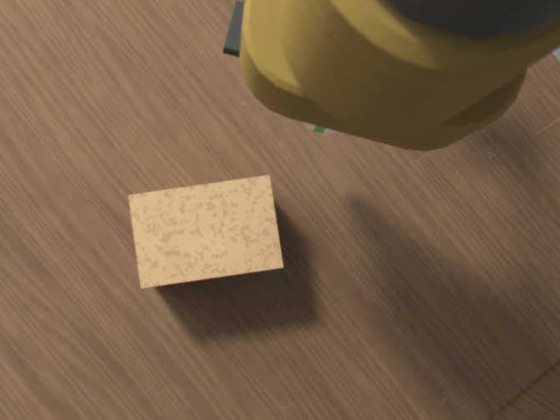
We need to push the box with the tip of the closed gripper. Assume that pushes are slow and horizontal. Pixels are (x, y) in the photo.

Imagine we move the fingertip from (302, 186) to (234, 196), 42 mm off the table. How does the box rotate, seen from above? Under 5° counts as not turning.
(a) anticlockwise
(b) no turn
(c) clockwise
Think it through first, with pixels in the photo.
In the photo, it goes mostly left.
The center of mass is at (206, 233).
The push's line passes above the center of mass.
Pushing left, above the center of mass, turns it counterclockwise.
Answer: a
